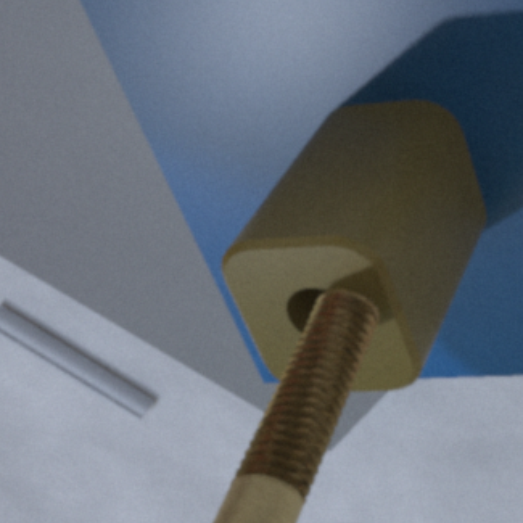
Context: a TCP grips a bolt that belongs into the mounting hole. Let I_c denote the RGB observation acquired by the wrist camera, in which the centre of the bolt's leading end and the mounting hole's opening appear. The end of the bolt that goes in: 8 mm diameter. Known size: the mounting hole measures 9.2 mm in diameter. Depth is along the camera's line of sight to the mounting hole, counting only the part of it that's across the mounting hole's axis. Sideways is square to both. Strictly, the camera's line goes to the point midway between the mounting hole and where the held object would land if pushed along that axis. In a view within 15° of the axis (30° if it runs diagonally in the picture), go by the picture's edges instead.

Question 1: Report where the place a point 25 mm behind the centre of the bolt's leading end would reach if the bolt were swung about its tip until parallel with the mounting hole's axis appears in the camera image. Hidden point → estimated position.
(263, 464)
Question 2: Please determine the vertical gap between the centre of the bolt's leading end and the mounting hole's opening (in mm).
0.6 mm
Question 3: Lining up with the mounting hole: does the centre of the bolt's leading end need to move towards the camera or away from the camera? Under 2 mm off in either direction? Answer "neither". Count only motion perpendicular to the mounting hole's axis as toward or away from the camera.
Away
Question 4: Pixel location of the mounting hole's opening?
(322, 316)
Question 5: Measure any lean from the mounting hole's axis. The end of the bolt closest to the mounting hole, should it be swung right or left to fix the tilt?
It should be swung right.
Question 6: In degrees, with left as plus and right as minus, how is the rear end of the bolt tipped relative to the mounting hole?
-4°
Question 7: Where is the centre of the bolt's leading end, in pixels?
(349, 309)
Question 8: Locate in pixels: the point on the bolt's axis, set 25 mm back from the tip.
(272, 484)
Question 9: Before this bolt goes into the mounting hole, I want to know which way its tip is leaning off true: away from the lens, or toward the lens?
Toward the lens
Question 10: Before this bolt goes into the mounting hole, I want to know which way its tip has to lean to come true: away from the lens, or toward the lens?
Away from the lens
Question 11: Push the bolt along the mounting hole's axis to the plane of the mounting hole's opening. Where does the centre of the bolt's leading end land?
(351, 306)
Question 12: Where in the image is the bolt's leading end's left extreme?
(319, 296)
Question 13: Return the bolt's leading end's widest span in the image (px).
64 px
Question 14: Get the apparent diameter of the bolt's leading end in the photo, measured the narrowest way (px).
38 px
